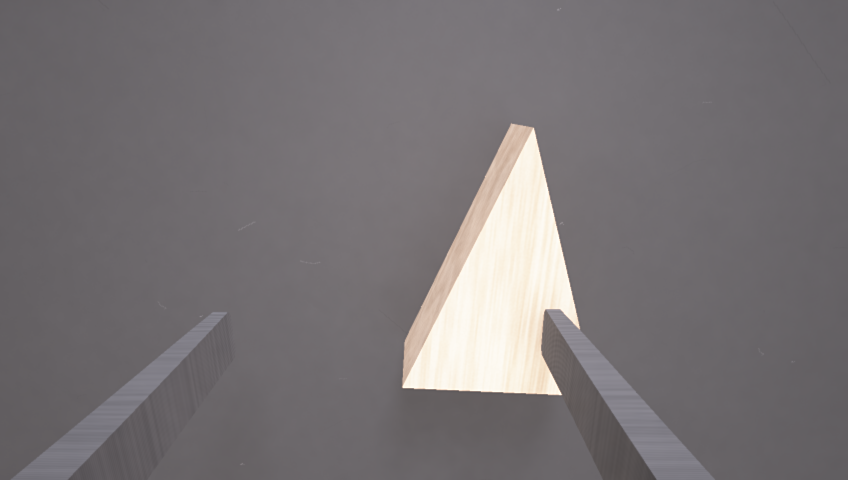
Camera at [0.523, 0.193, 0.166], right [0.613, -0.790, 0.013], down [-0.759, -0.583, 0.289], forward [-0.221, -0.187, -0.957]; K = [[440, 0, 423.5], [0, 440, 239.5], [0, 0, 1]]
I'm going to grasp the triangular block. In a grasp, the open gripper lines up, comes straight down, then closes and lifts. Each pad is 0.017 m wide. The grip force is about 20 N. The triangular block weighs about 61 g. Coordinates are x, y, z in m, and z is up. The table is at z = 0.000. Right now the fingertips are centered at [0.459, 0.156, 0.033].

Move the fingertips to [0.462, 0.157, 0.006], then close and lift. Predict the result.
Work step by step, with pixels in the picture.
Open fingertips: [263, 293] and [528, 291]
Their height above the table: 0.006 m
Way in: a finger hits the triangular block at [558, 303].
Answer: A finger hits the triangular block on the way in.
